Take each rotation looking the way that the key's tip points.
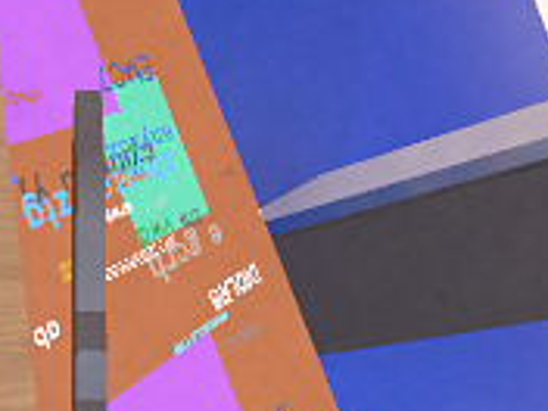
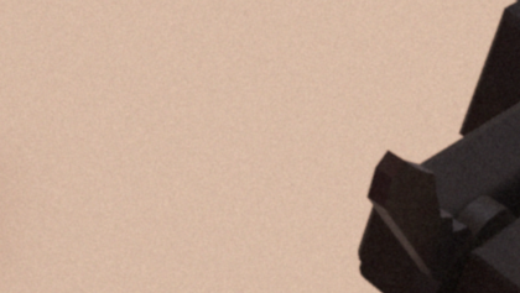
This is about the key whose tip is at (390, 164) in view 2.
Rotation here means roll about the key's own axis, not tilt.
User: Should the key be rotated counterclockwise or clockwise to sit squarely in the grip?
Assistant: Counterclockwise
